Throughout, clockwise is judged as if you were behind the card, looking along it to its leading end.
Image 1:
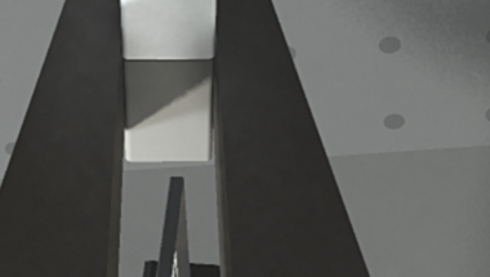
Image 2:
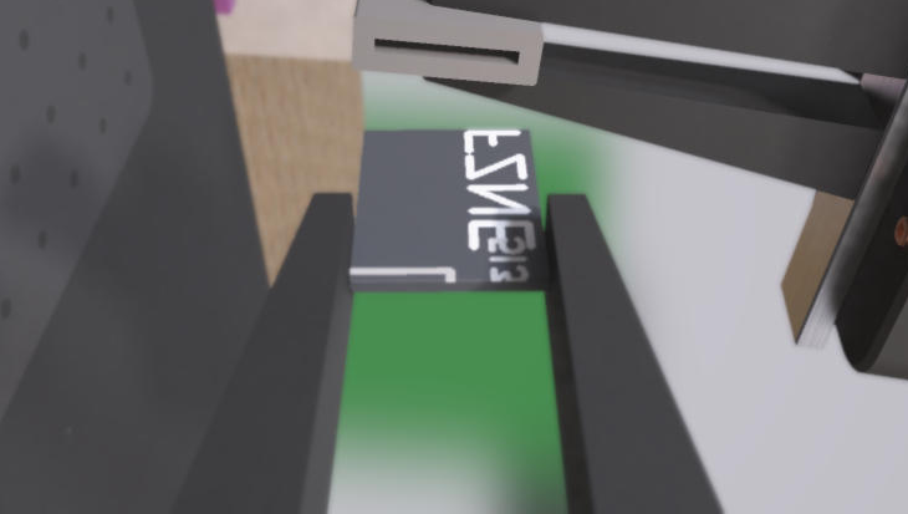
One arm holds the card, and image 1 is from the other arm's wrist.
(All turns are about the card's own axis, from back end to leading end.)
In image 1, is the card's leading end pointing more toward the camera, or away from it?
toward
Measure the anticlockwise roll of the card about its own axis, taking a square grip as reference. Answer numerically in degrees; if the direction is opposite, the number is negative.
0
